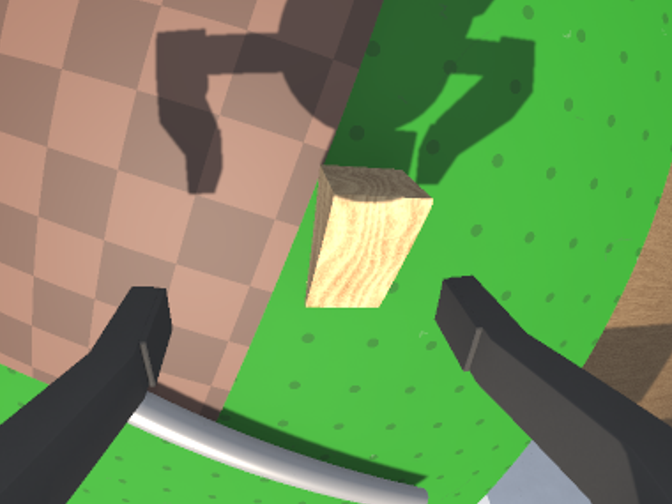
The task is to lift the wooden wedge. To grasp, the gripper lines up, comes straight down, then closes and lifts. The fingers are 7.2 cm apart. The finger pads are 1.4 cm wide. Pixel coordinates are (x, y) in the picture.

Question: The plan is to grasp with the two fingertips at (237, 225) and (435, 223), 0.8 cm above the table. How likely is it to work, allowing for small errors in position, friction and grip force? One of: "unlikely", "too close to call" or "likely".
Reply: likely
